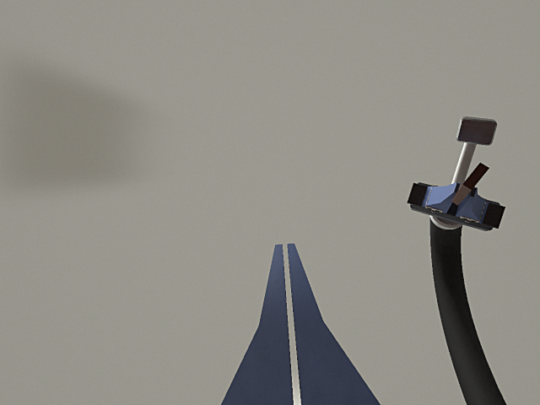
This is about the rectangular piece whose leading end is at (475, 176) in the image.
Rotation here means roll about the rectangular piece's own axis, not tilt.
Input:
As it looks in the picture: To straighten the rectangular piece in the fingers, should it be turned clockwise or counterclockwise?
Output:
counterclockwise

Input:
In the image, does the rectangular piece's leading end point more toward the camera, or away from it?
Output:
toward
